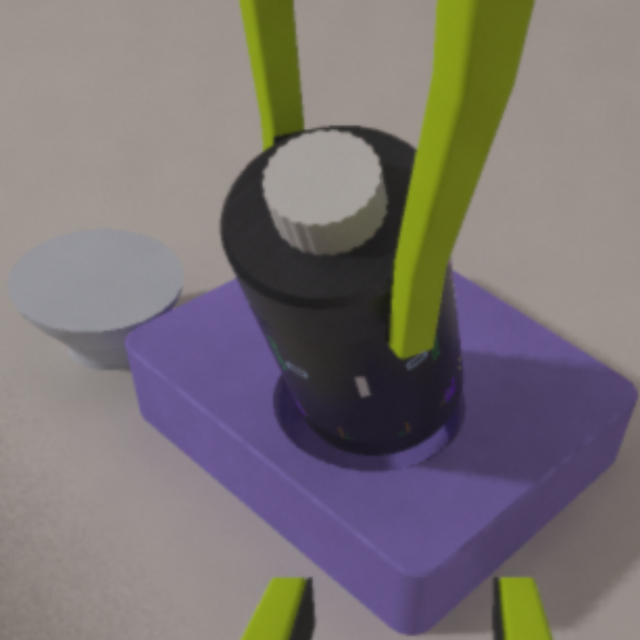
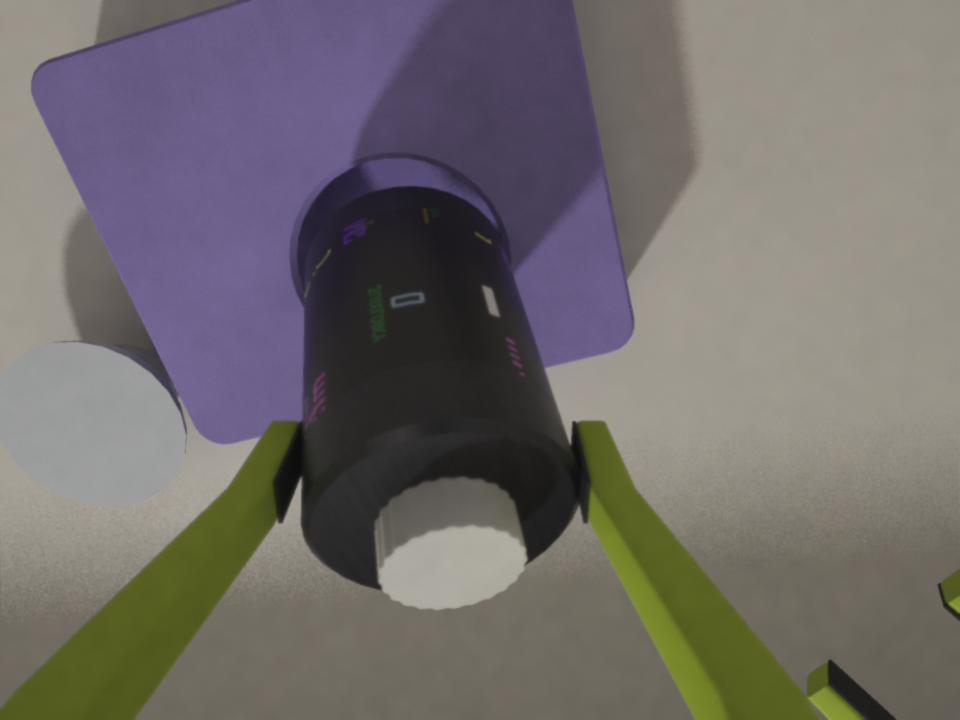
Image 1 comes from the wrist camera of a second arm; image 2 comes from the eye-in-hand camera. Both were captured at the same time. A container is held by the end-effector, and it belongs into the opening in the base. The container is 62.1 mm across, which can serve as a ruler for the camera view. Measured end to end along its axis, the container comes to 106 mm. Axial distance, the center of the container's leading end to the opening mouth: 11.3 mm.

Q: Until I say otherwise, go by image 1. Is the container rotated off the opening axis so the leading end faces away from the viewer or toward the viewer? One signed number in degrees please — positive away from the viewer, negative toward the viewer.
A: 18

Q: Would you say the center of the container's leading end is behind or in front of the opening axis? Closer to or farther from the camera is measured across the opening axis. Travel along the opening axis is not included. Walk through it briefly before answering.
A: Image 1: leading end at (379, 381), opening at (370, 399)
Image 2: leading end at (407, 272), opening at (400, 266)
Let g be the gap along the axis, d the offset away from image 1's camera, and s the offset to the right in image 1
s ≈ 3.1 mm
In image 1 it looks 6.9 mm out along the axis: 0.72 g + 0.69 d = 6.9
In image 2 it looks 2.5 mm across the axis (right is positive): -0.98 d + 0.22 s = 2.5
Solving: g = 11.4 mm, d = -1.9 mm
Answer: In front

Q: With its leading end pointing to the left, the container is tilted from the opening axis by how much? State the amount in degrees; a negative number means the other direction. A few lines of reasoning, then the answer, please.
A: Leading end at (379, 381)
50 mm back along its center line: (357, 302)
If it were straight, that would be at (386, 267)
The difference has a component of 27.0 px to the left
At about 3.13 px/mm, that's 27.0 / 3.13 = 8.6 mm
Its tail end leans asin(8.6 / 50) = 10° that way, so its leading end points to the right
Answer: -10

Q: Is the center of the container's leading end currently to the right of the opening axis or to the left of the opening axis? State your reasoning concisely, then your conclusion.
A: Leading end at (379, 381), opening at (370, 399)
Gap along the axis ≈ 11.3 mm
Pushed straight in, it lands at (378, 403)
Its miss has a component of 8.3 px to the right
Scale that way ≈ 2.66 px/mm
Offset = 8.3 / 2.66 = 3.1 mm
Answer: Right
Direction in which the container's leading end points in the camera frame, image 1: [0.07, 0.37, 0.92]
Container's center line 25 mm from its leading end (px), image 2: (415, 322)
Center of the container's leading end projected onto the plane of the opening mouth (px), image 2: (410, 261)

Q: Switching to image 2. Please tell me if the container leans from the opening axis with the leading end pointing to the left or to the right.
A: Left
